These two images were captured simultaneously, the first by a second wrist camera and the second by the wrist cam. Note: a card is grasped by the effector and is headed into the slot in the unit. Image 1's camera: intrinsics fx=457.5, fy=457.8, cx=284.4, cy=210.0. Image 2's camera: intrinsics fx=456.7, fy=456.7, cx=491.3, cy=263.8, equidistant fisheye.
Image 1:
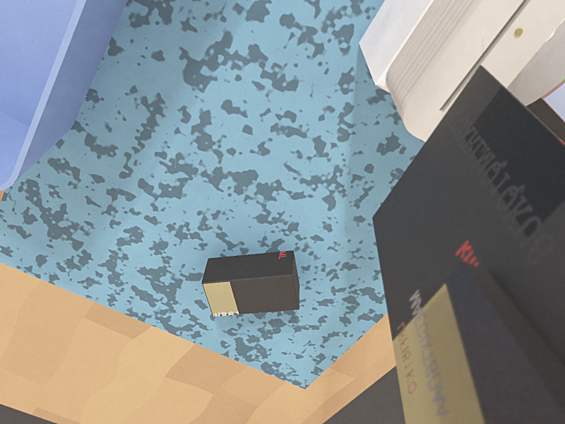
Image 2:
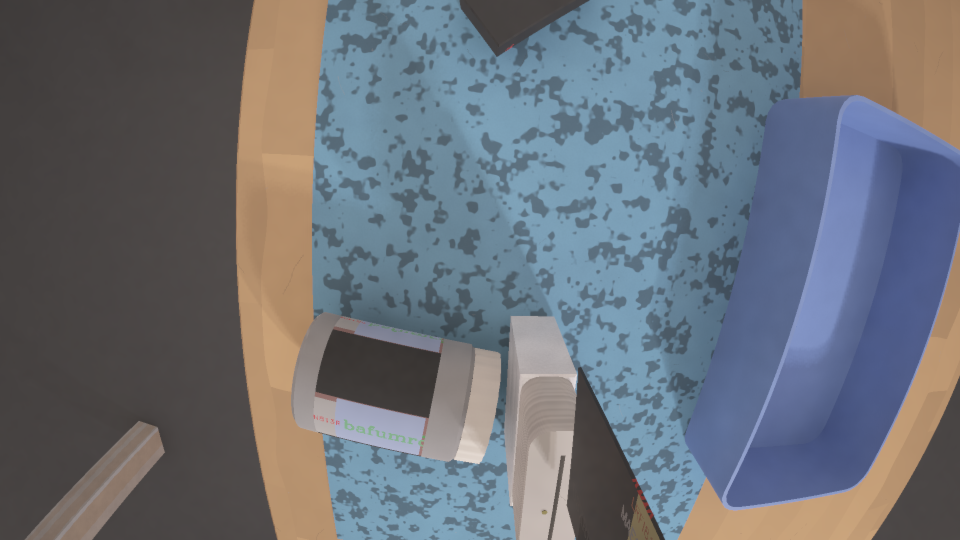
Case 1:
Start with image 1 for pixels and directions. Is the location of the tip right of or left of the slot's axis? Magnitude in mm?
Left, 18.7 mm
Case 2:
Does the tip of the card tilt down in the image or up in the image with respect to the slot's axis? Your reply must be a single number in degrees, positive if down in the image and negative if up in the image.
1
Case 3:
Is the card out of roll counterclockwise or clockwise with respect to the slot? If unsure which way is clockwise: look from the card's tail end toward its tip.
Counterclockwise
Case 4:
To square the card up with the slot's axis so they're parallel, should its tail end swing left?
No
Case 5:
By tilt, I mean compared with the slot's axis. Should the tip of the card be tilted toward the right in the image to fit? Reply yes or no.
no
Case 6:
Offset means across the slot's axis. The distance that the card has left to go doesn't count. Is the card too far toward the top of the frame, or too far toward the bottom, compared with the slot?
Too far toward the bottom
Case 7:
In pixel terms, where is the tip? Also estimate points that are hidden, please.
[421, 149]
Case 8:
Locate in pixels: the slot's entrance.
[508, 24]
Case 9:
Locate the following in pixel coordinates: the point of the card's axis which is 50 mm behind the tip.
[467, 257]
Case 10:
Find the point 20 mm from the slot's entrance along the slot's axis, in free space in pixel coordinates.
[540, 44]
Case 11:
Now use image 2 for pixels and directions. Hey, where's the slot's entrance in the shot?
[554, 511]
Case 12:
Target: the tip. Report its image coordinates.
[573, 443]
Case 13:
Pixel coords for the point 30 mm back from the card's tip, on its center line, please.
[597, 512]
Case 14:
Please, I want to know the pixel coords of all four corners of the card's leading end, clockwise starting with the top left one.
[577, 371], [580, 371], [569, 501], [566, 502]
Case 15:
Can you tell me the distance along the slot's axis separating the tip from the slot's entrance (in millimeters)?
7.4 mm
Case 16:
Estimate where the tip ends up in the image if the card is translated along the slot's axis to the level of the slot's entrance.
[569, 429]
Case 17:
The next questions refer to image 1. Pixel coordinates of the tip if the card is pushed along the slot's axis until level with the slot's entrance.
[416, 138]
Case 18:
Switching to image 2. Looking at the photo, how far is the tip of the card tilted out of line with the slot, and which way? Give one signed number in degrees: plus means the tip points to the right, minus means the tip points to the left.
-2°
